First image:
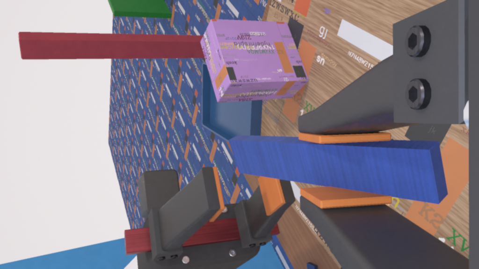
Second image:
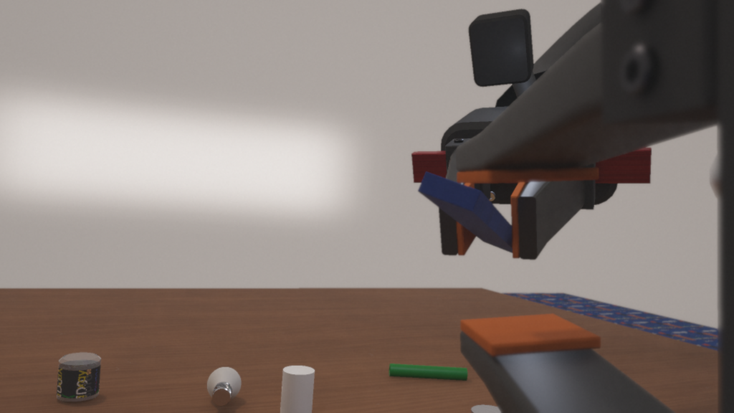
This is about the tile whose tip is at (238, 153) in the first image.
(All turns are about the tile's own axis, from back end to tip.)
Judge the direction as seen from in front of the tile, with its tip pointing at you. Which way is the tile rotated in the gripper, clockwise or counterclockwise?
Clockwise
